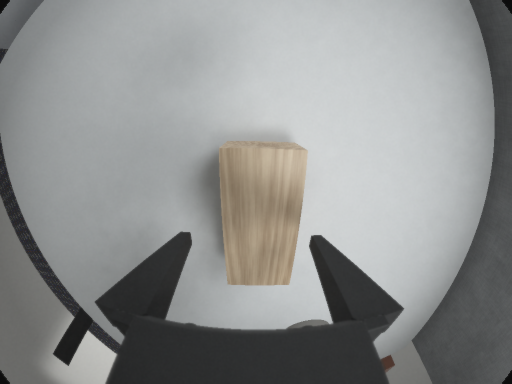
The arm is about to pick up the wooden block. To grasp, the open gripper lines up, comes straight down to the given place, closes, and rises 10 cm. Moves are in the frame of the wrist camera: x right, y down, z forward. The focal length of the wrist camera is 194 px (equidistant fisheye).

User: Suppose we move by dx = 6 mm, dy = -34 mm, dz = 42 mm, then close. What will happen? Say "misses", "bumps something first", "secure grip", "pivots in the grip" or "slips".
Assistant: secure grip

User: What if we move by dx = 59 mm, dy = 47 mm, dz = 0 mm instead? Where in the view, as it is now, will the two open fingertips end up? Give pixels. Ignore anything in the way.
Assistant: (276, 300) and (372, 289)

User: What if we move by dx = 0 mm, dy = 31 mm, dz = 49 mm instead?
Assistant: (209, 257) and (294, 259)

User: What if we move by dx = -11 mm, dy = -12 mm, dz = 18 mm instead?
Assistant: (185, 216) and (290, 219)

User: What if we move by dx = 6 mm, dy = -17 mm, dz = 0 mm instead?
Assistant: (198, 212) and (318, 215)

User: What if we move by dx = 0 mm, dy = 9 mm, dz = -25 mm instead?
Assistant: (179, 262) and (320, 265)

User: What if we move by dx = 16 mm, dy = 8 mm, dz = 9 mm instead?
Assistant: (217, 246) and (326, 246)

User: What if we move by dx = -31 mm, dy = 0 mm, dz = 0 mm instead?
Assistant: (152, 234) and (264, 241)

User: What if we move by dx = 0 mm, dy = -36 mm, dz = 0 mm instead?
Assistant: (190, 184) and (311, 187)
